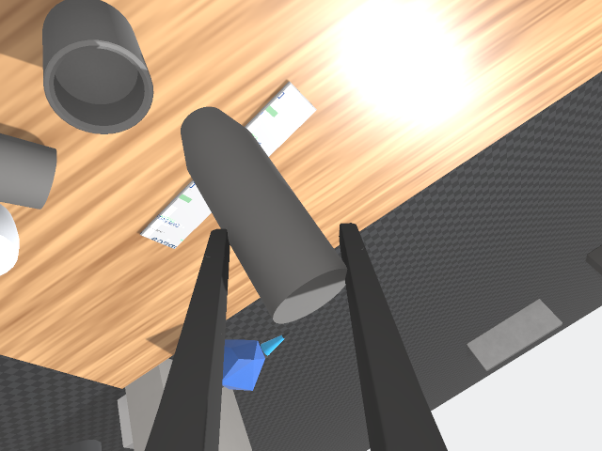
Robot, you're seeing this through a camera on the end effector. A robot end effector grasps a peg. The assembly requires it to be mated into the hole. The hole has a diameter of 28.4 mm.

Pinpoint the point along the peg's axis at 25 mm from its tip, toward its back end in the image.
x=231, y=169
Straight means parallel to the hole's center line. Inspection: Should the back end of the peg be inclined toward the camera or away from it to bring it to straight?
The back end should be inclined 11° toward the camera.
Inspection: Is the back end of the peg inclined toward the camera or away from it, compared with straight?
The back end is inclined 11° away from the camera.
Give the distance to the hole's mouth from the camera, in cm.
16.8 cm
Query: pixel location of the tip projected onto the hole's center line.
x=102, y=94
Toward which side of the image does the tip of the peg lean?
Left
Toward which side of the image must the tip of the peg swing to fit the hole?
Right
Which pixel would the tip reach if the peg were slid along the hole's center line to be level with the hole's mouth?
x=202, y=123
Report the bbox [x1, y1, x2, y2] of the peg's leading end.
[180, 106, 225, 145]
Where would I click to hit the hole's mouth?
x=101, y=91
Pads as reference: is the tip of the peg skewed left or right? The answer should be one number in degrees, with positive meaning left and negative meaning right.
27
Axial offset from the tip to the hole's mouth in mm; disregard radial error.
2.3 mm
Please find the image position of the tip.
x=203, y=126
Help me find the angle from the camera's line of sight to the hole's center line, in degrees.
27 degrees
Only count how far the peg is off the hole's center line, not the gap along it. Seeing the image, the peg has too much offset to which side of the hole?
The right
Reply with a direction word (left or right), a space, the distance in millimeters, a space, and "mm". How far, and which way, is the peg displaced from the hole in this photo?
right 30.0 mm
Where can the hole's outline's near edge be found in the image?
x=83, y=51
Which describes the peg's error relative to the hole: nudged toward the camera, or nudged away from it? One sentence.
It's nudged away from the camera.
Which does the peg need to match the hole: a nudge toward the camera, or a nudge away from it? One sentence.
It needs a nudge toward the camera.
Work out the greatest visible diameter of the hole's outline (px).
92 px
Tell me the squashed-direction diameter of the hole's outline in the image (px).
76 px
